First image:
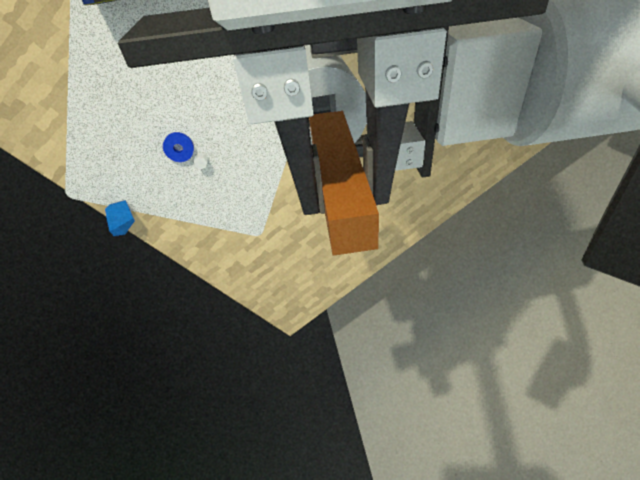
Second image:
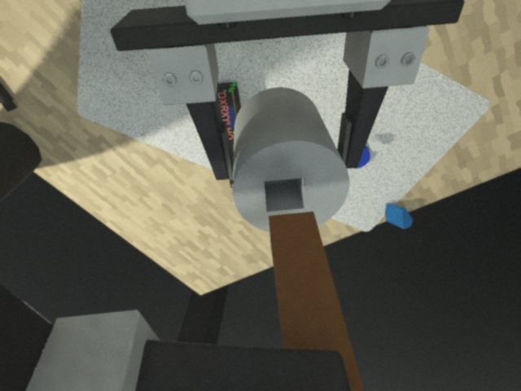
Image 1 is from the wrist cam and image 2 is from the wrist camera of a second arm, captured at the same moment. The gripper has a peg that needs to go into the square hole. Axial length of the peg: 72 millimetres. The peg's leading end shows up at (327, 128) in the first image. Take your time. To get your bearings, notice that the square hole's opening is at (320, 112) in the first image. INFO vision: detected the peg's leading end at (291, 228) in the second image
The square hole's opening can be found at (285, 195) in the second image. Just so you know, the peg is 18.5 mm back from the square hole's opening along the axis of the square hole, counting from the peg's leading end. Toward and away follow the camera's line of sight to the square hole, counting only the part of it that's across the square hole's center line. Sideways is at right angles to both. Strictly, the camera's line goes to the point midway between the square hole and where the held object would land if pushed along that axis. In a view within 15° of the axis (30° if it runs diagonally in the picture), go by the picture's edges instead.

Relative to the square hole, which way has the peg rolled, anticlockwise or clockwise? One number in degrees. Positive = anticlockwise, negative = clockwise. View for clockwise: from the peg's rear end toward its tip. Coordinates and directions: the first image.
0

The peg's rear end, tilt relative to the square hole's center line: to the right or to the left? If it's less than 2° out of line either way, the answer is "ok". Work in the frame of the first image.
Left

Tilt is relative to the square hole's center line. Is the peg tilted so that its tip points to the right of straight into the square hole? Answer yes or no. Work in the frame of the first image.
yes

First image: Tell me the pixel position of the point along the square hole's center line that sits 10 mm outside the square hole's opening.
(324, 120)

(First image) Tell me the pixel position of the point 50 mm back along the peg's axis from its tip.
(344, 193)

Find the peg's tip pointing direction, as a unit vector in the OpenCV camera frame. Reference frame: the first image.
[-0.12, -0.68, 0.72]

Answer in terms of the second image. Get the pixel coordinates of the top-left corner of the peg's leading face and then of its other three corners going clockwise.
(268, 215), (313, 211), (311, 239), (270, 243)

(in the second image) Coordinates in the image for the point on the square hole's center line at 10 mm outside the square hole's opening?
(288, 212)

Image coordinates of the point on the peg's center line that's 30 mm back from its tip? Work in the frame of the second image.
(306, 308)

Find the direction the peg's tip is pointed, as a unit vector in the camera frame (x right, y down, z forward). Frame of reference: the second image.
[-0.08, -0.68, 0.73]

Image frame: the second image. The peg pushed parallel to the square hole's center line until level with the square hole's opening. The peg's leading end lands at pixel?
(285, 195)

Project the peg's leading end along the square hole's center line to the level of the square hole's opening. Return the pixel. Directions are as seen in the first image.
(320, 112)

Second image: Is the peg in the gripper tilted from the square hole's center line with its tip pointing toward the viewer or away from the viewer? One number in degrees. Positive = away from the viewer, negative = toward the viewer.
-4

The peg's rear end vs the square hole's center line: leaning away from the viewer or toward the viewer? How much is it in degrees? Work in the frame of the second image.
Away, 4°
